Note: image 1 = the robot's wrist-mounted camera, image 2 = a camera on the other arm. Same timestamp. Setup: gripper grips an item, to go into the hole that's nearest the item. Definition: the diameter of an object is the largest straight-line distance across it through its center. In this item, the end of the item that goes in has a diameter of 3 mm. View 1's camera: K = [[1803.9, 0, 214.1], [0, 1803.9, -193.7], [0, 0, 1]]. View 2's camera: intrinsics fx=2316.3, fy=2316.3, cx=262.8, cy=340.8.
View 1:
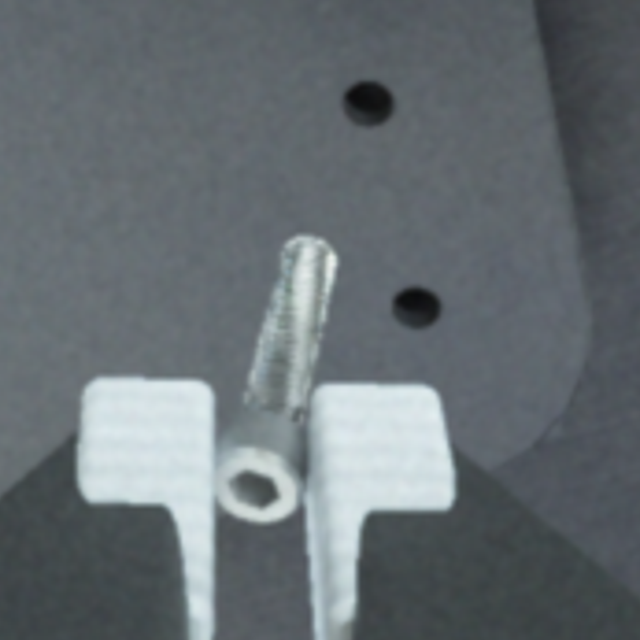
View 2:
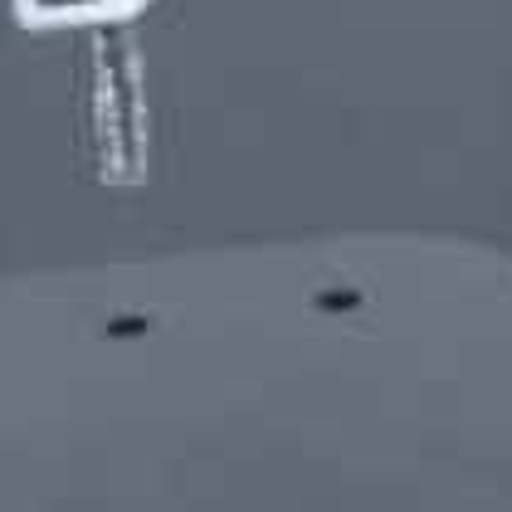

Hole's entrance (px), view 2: (127, 326)
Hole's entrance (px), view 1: (368, 104)
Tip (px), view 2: (125, 176)
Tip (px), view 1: (309, 256)
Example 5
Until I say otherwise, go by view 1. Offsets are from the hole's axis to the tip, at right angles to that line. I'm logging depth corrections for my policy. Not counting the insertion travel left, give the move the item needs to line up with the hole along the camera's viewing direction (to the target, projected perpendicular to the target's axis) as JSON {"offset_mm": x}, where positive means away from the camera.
{"offset_mm": -2.3}
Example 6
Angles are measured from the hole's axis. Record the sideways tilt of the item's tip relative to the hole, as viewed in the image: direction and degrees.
Right, 6°
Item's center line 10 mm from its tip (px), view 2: (116, 44)
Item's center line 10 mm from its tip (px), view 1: (278, 387)
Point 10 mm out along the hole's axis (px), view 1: (366, 195)
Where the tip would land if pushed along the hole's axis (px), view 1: (318, 133)
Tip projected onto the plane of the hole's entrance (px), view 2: (149, 346)
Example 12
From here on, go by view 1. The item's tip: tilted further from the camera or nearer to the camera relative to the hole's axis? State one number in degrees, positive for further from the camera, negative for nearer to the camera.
-6
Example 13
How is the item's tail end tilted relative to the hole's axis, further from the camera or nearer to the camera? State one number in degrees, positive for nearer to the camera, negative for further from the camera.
-6
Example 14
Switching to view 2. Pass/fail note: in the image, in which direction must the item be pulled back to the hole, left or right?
Left
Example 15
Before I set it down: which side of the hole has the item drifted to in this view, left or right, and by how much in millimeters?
Right, 1.3 millimeters
